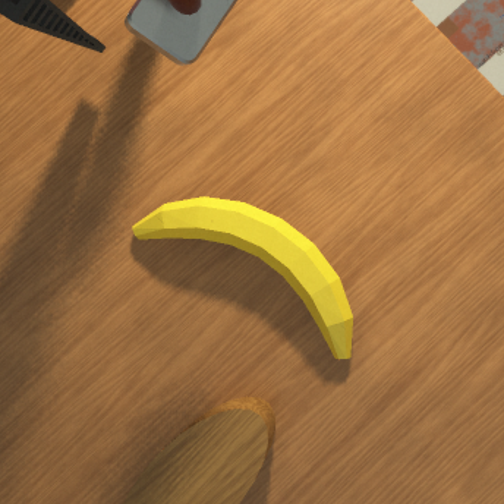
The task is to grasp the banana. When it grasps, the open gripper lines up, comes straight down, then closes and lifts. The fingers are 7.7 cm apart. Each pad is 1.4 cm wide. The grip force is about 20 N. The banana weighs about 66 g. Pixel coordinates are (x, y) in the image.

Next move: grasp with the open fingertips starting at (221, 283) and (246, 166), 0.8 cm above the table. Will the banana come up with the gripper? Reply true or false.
true
